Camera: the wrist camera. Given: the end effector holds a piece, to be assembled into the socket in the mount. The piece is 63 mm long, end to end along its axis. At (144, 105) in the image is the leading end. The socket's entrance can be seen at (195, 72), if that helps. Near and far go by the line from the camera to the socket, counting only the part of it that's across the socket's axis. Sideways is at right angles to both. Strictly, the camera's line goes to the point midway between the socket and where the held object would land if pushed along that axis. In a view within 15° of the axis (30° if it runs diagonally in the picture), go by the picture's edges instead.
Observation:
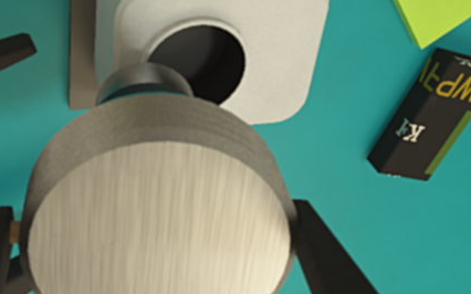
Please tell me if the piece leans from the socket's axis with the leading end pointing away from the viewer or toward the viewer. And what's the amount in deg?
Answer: Away, 10°
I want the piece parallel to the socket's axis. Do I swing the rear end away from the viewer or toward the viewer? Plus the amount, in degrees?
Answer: Away, 10°
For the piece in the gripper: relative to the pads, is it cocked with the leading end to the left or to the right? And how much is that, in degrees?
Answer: 0°
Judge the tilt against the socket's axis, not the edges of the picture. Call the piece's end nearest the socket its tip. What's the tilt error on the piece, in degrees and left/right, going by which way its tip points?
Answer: 7° right
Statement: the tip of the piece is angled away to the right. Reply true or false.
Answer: true
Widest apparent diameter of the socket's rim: 107 px
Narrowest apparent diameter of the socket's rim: 86 px
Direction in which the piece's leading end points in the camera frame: [-0.02, -0.42, 0.91]
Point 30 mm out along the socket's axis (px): (229, 131)
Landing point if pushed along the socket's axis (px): (139, 93)
